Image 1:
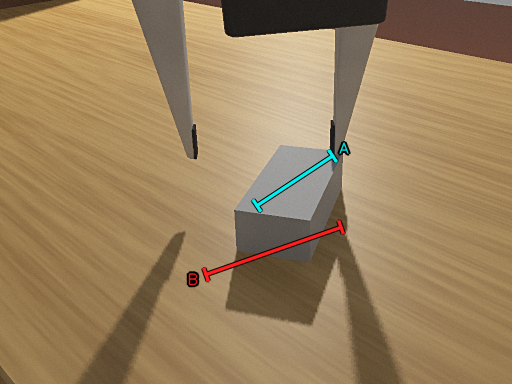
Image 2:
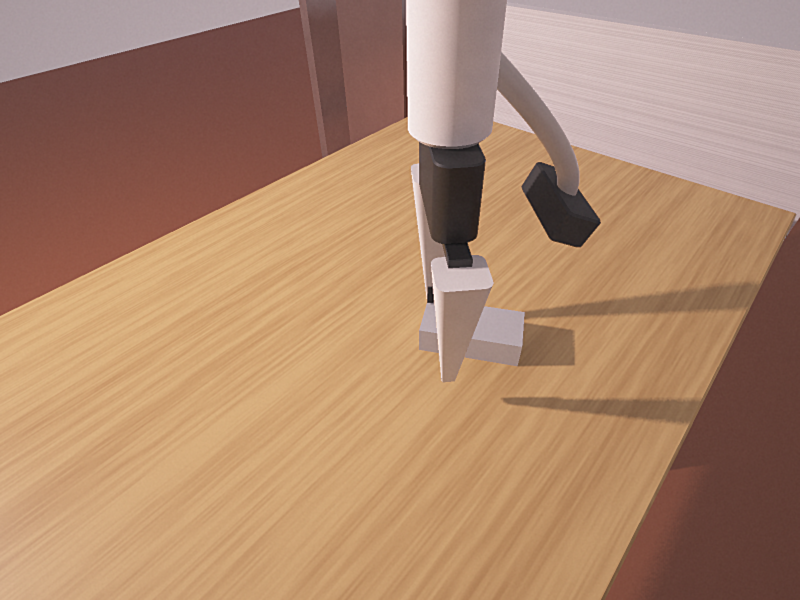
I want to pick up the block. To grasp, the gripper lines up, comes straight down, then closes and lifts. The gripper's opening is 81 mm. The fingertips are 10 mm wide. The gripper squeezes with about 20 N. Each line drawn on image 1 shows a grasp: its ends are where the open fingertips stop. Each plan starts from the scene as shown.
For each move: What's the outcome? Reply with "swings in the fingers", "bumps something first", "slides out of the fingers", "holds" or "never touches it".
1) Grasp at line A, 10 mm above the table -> bumps something first
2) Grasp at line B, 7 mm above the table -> slides out of the fingers
